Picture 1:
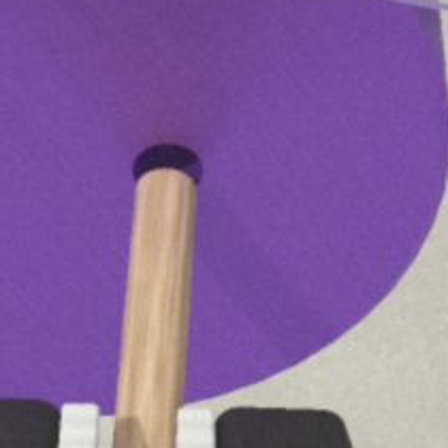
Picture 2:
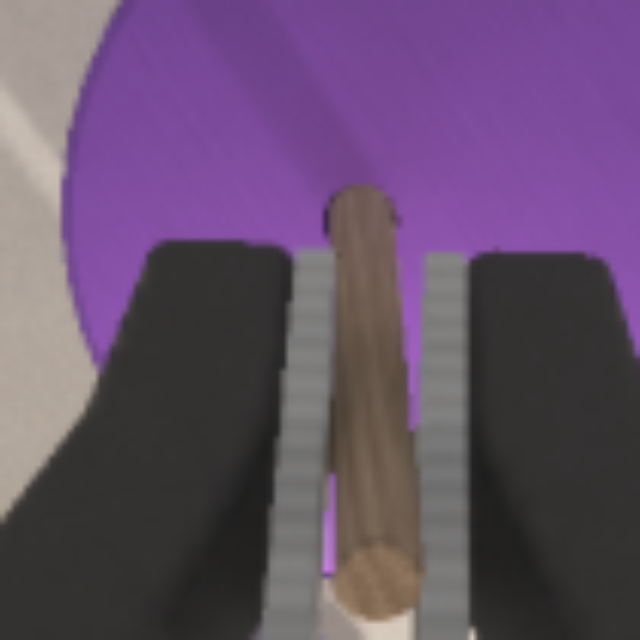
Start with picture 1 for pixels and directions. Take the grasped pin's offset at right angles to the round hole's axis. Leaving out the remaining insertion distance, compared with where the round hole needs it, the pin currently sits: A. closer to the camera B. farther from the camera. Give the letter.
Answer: B
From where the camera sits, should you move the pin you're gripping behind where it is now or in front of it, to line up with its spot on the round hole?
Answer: In front
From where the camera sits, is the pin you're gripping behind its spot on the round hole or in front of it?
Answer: Behind
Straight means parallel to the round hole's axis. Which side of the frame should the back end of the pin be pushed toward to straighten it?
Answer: Right
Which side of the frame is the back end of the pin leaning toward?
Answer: Left
